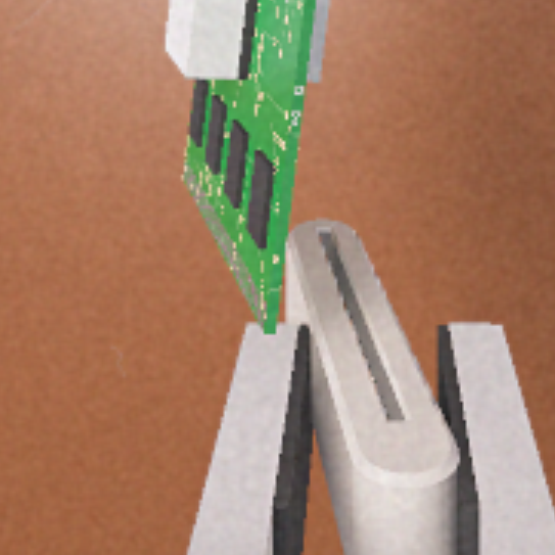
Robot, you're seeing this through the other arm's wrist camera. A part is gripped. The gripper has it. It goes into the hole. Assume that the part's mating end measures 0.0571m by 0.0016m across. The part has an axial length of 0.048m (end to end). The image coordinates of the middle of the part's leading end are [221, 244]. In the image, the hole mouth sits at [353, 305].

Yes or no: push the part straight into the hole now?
No. Tilt the part's rear end 7.2° to the left, pivoting on its leading end. Twist it 9.6° clockwise, as seen from its rear end. Move the part 0.0204 m to the right and 0.0092 m toward the viewer. Then slide it straight in.
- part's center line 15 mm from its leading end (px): [232, 150]
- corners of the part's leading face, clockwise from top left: [183, 181], [191, 181], [273, 331], [262, 332]
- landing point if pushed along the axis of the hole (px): [221, 280]
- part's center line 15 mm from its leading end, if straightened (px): [220, 150]
